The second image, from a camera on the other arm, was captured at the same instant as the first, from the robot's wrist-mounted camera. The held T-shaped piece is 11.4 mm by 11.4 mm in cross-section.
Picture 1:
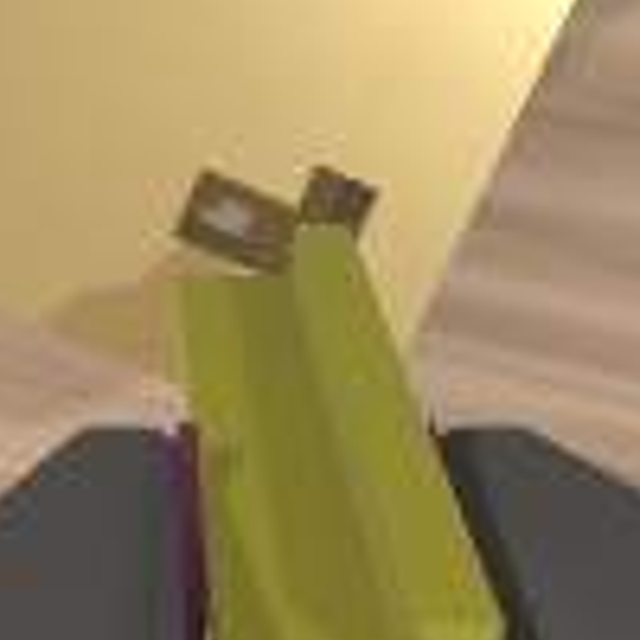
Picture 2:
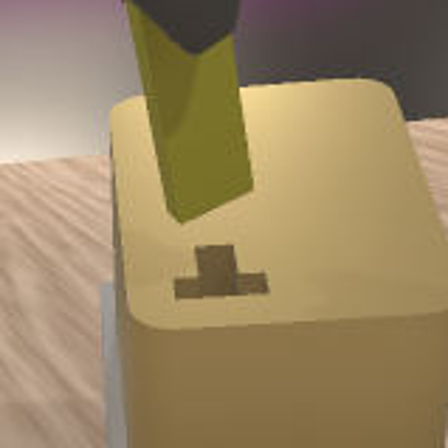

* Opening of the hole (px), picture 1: (265, 235)
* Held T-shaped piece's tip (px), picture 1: (260, 300)
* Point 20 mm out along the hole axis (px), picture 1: (285, 276)
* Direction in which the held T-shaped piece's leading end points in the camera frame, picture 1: [0.01, -0.37, 0.93]
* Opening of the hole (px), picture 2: (217, 270)
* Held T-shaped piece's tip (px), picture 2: (197, 191)
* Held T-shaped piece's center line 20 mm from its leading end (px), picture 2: (175, 70)
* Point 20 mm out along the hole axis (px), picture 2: (219, 149)
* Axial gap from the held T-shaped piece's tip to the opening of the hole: 13.7 mm
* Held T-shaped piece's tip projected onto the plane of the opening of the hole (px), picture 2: (196, 271)
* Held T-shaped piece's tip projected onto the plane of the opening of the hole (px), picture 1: (248, 271)
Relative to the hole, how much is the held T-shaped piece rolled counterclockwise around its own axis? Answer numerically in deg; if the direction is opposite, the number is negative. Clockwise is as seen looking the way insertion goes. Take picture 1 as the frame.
24
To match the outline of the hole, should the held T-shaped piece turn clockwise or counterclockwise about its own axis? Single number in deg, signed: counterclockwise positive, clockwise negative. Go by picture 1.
-24
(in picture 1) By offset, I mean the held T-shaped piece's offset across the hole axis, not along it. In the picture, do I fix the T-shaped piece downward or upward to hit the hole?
Fix it upward in the picture.
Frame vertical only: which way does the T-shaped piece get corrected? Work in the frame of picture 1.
Toward the top
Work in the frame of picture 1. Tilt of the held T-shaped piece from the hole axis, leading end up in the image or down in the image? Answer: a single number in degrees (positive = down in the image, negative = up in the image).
-10
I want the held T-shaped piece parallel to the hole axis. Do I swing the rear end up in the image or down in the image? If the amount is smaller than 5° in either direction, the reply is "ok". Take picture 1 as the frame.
Up
